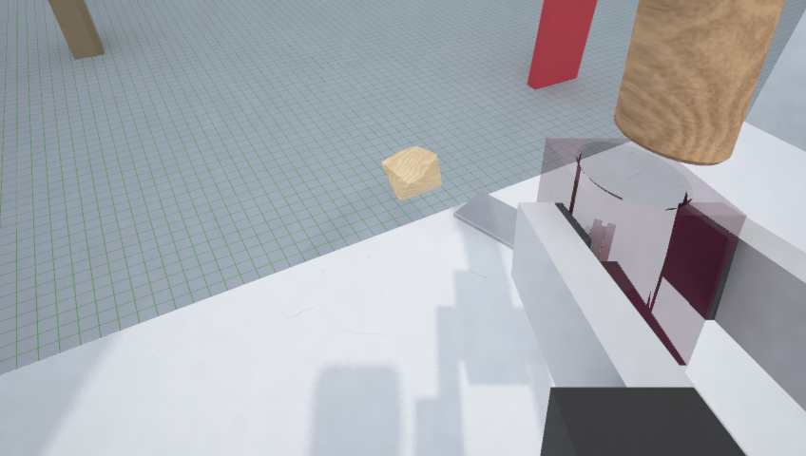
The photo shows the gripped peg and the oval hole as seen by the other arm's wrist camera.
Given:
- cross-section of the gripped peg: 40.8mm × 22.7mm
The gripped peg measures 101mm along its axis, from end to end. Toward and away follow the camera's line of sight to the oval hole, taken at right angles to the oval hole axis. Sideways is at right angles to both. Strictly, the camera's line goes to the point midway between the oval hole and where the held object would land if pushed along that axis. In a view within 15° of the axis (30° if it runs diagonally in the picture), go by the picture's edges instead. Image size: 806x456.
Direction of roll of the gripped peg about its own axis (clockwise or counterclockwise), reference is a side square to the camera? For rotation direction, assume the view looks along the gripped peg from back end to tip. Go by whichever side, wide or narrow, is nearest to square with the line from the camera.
Counterclockwise

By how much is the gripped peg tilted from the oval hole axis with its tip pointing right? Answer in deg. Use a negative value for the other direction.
0

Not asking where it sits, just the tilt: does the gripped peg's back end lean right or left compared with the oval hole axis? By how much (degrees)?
0°

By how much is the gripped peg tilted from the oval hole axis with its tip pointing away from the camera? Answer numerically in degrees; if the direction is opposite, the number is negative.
0

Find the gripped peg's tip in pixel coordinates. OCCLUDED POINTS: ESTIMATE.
(666, 136)

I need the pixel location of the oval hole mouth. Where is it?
(629, 170)

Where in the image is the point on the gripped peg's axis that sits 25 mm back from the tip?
(695, 30)

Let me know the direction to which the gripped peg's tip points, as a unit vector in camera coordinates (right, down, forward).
[0.00, 0.87, 0.50]

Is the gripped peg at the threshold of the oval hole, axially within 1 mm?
No

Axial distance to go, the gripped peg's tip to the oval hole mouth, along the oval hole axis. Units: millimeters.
9.3 mm

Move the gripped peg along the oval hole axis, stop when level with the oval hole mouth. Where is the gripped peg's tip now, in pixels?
(656, 170)

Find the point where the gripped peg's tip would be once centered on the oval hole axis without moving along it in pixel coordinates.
(638, 136)
